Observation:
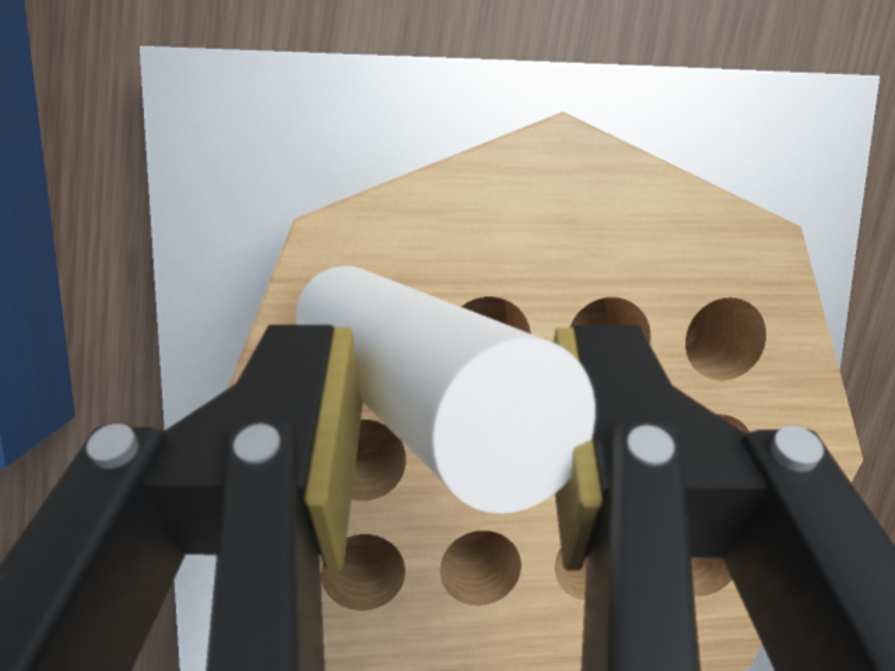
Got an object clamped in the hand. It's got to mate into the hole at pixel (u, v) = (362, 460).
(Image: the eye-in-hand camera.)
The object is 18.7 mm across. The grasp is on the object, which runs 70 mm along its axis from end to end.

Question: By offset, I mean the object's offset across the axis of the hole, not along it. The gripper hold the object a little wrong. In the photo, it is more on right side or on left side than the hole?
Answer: Left side

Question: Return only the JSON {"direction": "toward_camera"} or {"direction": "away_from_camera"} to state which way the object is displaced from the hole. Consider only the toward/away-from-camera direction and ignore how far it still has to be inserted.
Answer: {"direction": "toward_camera"}

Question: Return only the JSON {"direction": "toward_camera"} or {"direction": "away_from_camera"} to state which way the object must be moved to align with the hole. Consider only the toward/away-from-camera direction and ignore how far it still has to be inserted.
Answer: {"direction": "away_from_camera"}

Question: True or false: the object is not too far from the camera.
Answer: True

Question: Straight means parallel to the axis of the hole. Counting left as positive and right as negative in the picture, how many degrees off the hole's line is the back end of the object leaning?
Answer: -17°

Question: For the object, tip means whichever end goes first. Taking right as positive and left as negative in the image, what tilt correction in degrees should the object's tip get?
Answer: 17°

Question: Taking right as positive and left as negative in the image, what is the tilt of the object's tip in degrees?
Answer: -17°
